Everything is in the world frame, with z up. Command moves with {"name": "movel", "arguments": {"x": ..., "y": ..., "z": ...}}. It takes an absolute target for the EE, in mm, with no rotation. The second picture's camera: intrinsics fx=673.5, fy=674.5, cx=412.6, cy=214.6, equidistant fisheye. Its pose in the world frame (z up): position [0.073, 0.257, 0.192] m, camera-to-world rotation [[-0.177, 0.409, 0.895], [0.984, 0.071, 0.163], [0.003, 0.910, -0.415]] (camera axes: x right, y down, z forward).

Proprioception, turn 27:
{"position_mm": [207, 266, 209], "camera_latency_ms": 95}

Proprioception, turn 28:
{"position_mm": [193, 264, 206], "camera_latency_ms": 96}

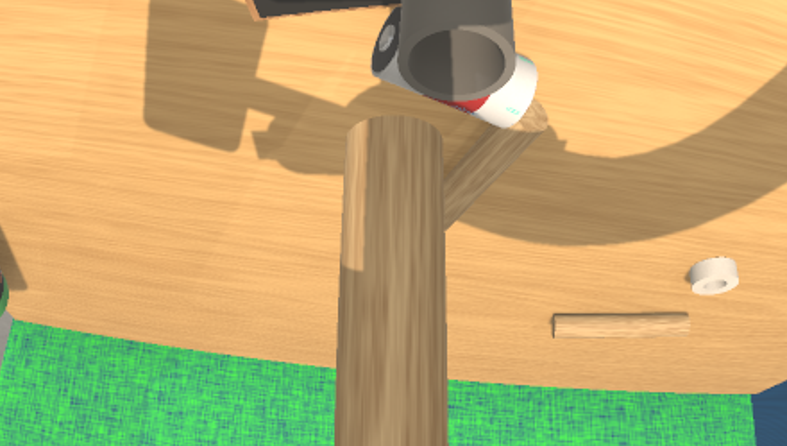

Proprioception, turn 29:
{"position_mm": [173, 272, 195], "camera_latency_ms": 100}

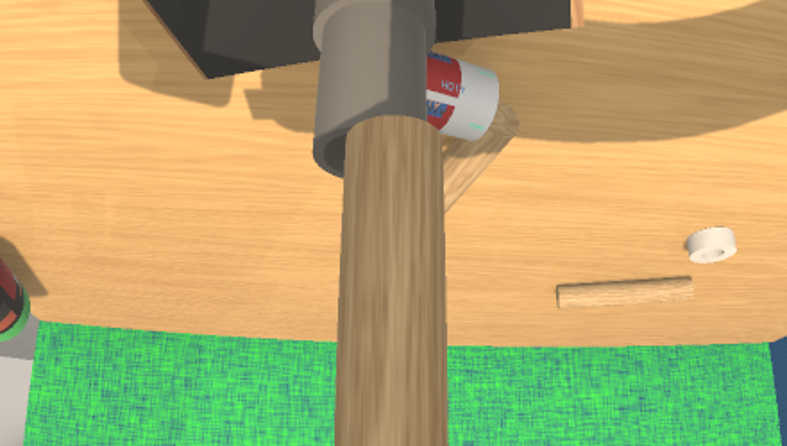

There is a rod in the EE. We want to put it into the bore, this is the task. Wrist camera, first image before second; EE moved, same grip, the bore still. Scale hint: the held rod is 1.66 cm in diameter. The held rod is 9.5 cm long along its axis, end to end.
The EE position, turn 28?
[193, 264, 206]
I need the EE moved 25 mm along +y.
{"name": "movel", "arguments": {"x": 173, "y": 297, "z": 195}}
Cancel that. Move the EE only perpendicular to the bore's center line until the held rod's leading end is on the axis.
{"name": "movel", "arguments": {"x": 179, "y": 269, "z": 195}}
